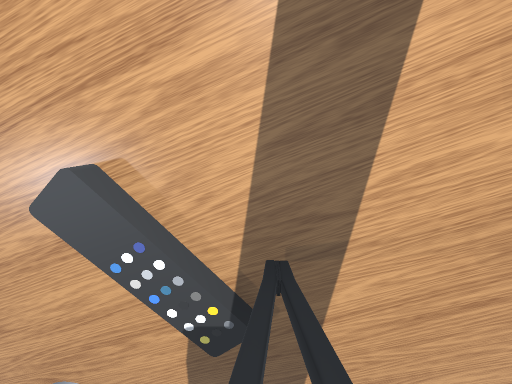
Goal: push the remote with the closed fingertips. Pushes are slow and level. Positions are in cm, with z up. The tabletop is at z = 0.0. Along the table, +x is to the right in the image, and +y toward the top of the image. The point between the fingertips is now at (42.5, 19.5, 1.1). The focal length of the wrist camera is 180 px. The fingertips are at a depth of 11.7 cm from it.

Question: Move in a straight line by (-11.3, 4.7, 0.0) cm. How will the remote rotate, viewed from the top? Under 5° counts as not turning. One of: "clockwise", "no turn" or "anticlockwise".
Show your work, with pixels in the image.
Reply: The push goes from (276, 267) to (86, 196).
In the image, it goes mostly left.
The center of mass is at (159, 269). Projected to the push's height, it's at (156, 272).
The push's line passes above the center of mass.
Pushing left, above the center of mass, turns it counterclockwise.
Answer: anticlockwise
